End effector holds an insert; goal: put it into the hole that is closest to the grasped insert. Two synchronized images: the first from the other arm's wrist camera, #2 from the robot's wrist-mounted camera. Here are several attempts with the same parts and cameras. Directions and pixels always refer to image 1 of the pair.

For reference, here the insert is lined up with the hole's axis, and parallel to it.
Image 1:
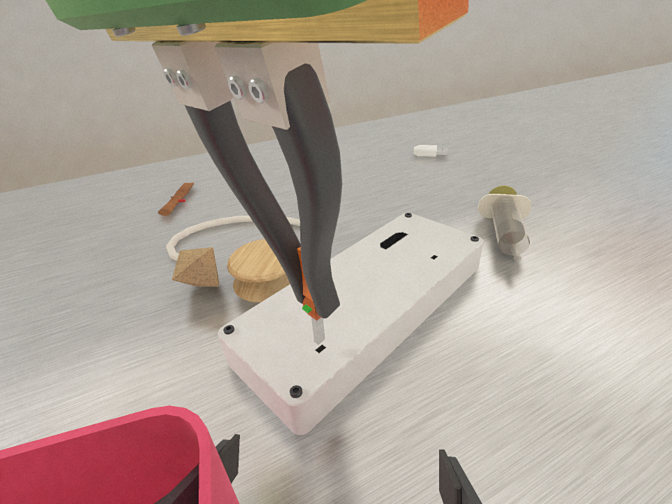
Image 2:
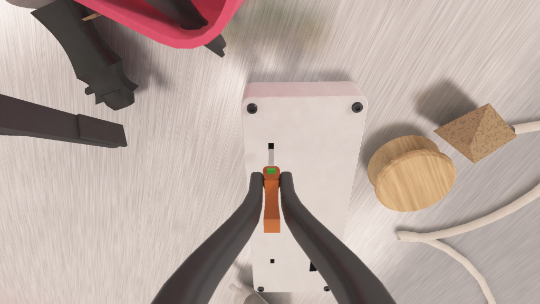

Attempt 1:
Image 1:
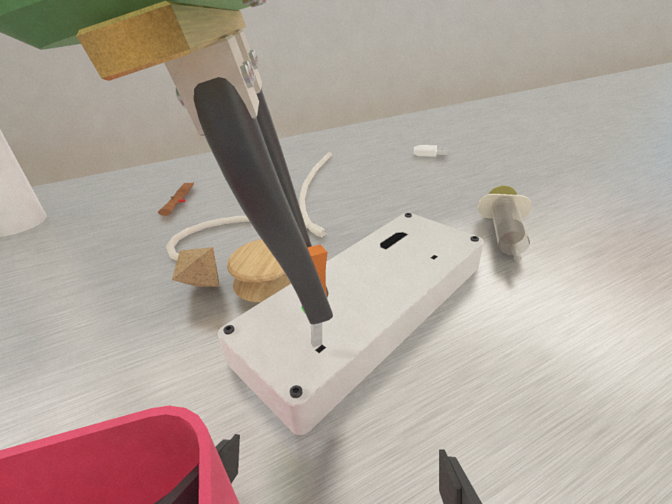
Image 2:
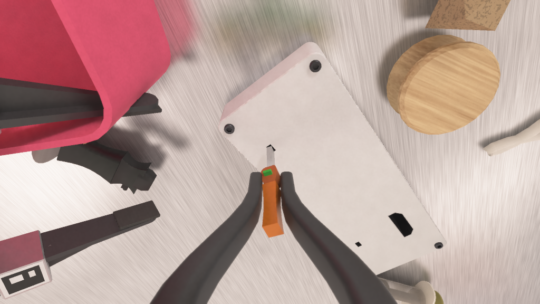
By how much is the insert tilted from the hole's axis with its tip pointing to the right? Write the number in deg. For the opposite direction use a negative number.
-4

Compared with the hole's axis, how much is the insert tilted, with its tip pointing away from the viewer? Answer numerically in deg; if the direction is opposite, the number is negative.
-1

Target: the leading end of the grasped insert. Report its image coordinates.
x=316, y=344

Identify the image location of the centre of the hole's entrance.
x=320, y=348

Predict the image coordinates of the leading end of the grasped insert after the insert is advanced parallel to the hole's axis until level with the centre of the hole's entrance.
x=317, y=349

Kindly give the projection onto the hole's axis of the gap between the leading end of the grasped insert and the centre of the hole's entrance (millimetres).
3.6 mm

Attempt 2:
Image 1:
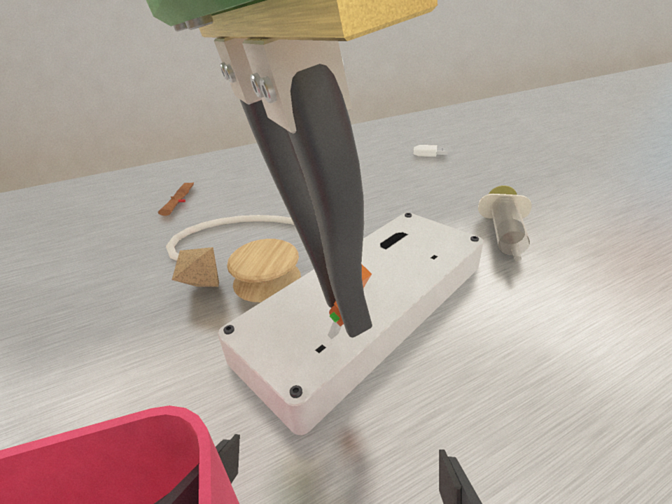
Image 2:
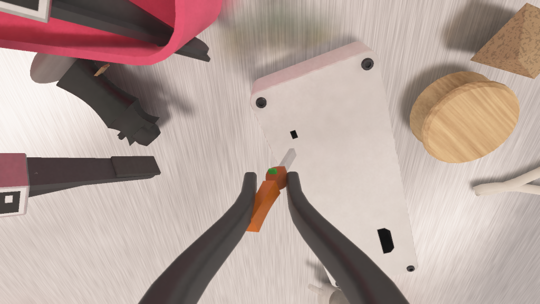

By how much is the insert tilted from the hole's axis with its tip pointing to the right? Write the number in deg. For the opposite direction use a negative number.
-12

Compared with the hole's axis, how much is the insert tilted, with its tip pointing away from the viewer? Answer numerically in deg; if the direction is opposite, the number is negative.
20

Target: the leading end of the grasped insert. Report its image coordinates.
x=332, y=334

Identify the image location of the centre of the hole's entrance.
x=320, y=348

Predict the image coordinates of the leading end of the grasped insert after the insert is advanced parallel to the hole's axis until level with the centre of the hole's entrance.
x=333, y=344

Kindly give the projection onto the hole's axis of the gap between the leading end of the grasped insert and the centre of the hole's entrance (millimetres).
6.4 mm
